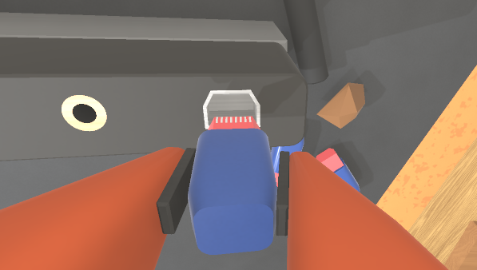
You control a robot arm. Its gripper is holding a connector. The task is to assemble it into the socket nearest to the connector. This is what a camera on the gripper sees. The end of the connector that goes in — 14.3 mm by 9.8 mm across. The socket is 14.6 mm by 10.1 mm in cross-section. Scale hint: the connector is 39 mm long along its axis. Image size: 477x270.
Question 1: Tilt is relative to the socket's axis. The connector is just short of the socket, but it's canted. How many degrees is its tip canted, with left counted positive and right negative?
-2°

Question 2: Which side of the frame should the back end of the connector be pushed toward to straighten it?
Right

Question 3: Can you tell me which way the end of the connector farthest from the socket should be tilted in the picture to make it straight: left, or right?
Right

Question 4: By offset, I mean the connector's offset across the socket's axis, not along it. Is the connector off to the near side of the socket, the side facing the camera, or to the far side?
far

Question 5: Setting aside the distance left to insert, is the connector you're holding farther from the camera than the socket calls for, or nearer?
Farther
